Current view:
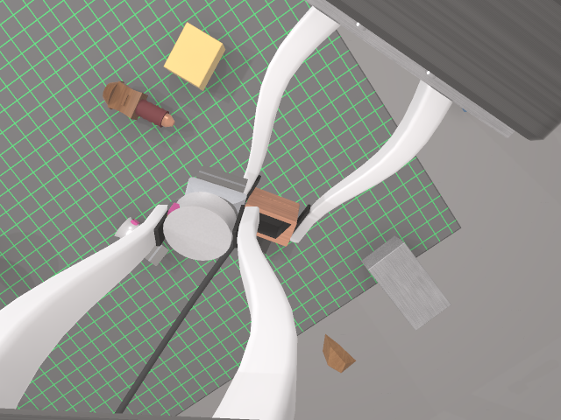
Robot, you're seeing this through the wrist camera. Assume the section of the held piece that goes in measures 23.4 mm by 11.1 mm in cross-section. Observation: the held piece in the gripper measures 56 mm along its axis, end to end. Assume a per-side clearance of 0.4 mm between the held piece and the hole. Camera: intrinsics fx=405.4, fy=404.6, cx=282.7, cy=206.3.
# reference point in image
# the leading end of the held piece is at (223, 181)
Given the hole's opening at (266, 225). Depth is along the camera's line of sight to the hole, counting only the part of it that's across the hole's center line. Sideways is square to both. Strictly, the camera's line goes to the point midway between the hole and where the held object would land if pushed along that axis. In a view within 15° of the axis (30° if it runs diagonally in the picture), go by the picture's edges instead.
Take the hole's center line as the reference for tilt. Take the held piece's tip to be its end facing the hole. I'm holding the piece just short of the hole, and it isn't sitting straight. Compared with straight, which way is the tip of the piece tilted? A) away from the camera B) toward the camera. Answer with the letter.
A
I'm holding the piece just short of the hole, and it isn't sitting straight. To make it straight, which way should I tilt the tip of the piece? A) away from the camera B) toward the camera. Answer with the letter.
B
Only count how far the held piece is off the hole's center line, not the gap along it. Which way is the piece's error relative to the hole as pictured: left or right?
Left
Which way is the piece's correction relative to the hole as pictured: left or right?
Right
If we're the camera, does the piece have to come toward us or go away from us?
away from us
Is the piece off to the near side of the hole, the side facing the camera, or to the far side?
near
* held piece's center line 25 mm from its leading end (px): (213, 201)
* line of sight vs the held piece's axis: 24°
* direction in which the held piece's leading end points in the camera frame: [0.05, -0.43, 0.90]
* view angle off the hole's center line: 30°
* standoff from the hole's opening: 3.1 mm
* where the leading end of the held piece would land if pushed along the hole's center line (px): (224, 179)
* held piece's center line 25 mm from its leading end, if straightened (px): (210, 201)
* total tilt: 3°
